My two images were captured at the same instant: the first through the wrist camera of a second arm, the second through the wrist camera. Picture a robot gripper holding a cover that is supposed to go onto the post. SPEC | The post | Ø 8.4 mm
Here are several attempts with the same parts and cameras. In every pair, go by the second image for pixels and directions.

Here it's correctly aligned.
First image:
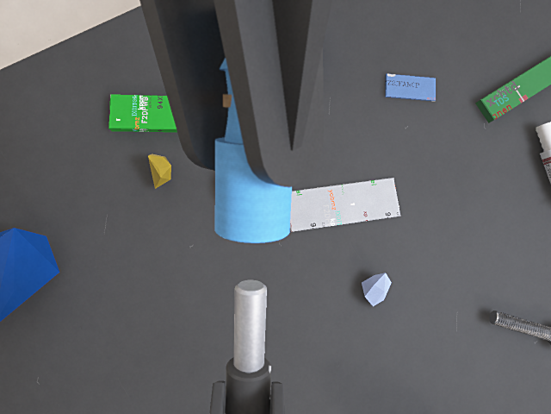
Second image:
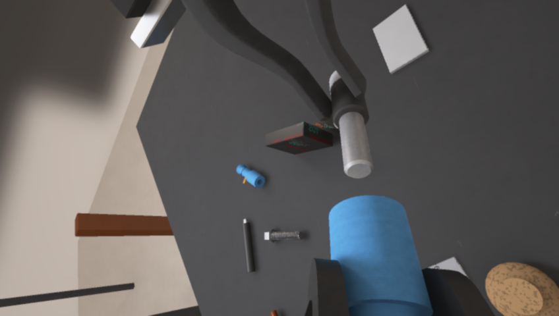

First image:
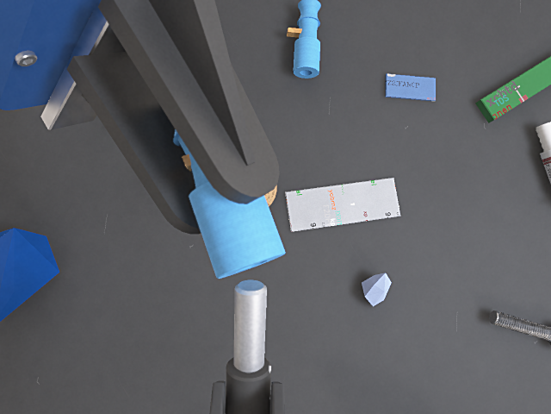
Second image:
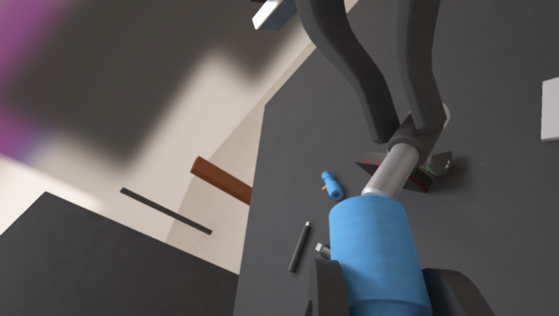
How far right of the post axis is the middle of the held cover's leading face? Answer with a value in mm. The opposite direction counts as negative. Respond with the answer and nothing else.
0

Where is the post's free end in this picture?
(374, 201)

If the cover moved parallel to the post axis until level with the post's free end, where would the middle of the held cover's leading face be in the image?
(374, 201)

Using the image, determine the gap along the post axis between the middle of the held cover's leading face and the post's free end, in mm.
5

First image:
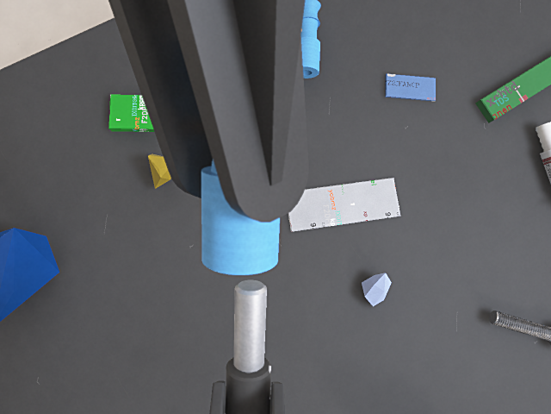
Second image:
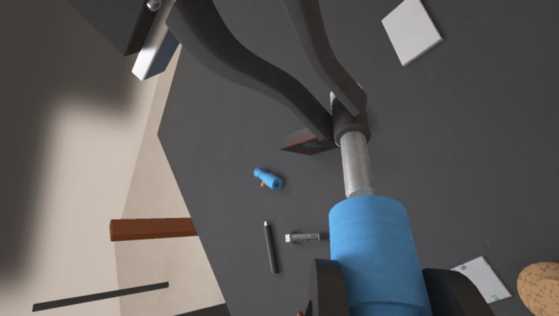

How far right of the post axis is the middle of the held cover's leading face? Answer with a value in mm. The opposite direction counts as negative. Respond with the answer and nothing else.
1

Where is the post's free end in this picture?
(360, 196)

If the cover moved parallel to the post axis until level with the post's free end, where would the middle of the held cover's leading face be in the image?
(362, 188)

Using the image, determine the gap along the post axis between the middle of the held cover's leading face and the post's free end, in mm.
8
